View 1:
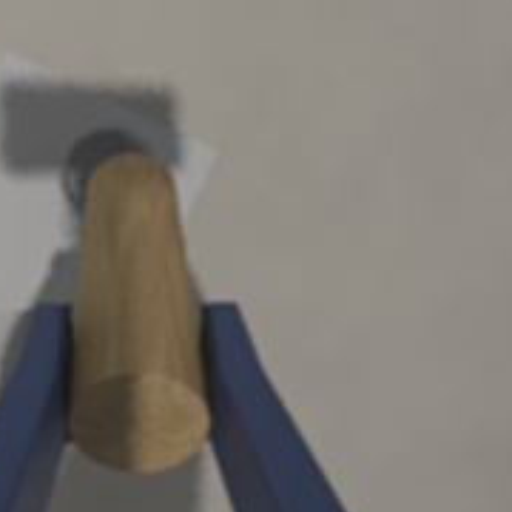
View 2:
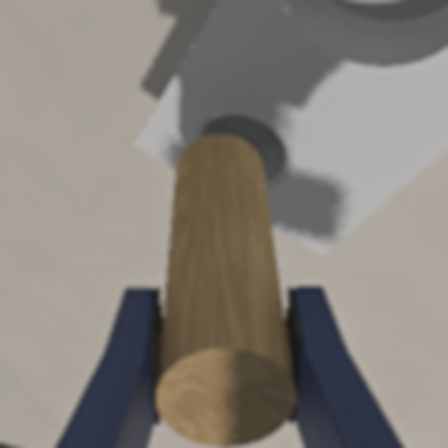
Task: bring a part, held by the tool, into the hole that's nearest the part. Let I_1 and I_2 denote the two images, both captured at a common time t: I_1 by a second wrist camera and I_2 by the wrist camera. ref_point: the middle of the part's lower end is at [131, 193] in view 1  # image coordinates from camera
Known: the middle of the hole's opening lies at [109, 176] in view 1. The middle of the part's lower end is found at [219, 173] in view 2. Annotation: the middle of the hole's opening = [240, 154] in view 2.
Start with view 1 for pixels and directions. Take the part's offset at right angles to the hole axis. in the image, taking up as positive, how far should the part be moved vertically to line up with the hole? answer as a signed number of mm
+2.5 mm

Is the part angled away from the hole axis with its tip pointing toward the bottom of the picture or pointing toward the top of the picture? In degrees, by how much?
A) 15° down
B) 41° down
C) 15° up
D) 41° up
C

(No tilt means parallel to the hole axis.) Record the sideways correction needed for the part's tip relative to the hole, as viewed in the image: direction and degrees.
Left, 17°
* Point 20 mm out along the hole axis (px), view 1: [129, 192]
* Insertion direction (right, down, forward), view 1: [-0.29, -0.24, 0.92]
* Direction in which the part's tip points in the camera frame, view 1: [0.01, -0.49, 0.87]
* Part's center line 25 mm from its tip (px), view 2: [220, 218]
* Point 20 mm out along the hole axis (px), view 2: [222, 198]
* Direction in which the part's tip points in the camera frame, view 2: [0.01, -0.49, 0.87]
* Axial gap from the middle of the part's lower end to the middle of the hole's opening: 12.9 mm
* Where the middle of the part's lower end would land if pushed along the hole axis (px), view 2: [231, 146]
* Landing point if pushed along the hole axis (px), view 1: [119, 183]
